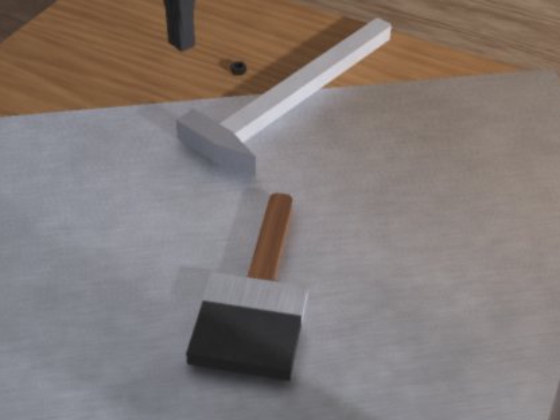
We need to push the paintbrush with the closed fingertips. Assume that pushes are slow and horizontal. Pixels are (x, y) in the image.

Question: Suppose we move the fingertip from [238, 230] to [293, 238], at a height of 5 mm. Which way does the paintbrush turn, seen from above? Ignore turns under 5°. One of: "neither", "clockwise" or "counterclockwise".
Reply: clockwise
